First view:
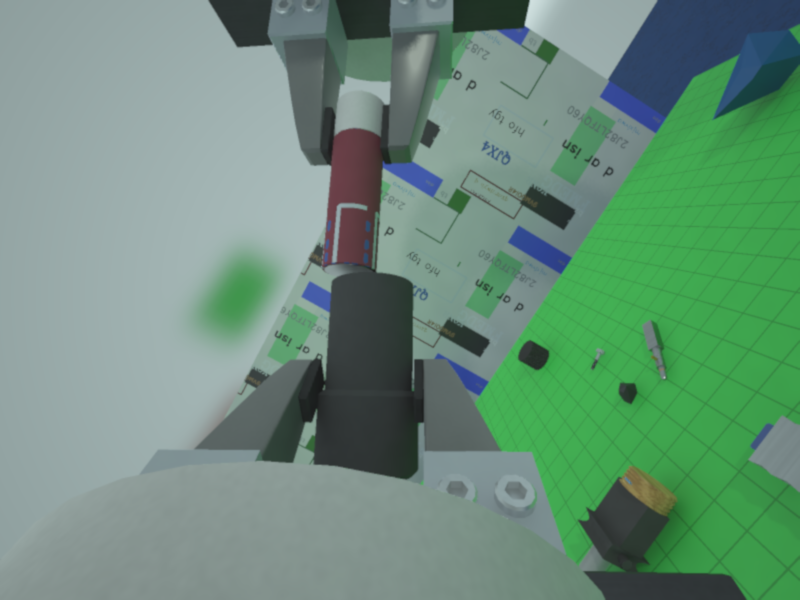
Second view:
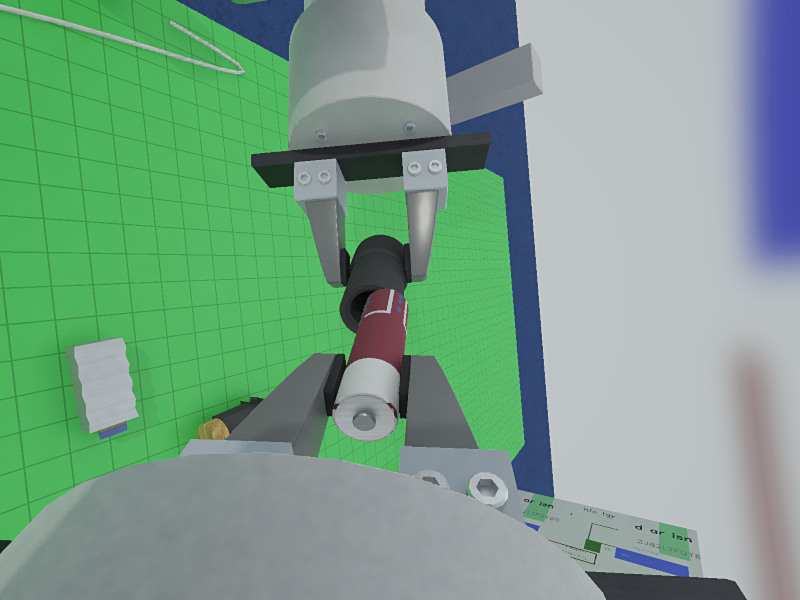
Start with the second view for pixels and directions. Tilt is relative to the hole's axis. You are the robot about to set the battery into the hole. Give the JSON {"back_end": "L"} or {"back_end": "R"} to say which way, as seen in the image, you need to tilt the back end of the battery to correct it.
{"back_end": "R"}
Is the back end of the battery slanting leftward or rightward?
It slants leftward.
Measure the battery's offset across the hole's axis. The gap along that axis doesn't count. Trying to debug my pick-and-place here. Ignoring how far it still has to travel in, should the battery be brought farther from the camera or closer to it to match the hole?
Farther
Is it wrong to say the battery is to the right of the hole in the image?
No
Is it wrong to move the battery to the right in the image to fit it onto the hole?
Yes
